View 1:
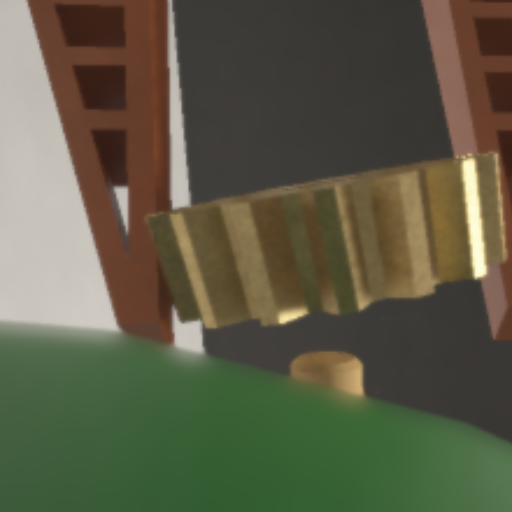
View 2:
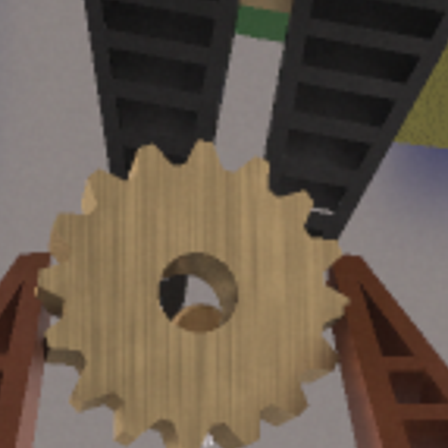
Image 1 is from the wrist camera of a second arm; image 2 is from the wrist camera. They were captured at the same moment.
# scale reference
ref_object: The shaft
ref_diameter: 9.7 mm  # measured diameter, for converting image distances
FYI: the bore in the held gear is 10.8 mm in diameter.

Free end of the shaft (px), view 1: (325, 357)
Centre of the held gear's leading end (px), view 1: (342, 280)
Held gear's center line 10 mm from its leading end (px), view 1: (324, 194)
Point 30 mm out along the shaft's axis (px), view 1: (313, 97)
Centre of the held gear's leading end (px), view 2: (183, 311)
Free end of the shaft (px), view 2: (200, 333)
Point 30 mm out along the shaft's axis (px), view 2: (203, 289)
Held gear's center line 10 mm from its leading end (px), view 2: (196, 294)
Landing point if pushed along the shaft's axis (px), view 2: (184, 325)
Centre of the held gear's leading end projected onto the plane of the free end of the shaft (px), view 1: (345, 359)
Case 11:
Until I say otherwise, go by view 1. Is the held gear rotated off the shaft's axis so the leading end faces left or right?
Right
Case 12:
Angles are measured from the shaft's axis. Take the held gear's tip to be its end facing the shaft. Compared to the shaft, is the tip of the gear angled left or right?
Right.
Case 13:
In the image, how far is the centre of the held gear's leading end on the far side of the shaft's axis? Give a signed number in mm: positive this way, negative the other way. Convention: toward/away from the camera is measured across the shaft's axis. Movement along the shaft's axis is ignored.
-1.2
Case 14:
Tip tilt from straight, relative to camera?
2.1° away from the camera.
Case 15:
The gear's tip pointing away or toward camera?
away
